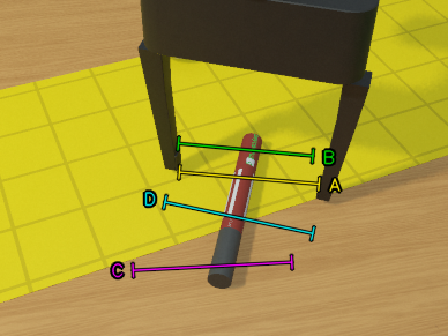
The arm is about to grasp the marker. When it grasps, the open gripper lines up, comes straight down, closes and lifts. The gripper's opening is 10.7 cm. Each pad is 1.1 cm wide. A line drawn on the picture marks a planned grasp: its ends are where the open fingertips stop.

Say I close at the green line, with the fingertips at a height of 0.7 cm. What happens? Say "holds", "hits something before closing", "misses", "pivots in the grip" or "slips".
holds
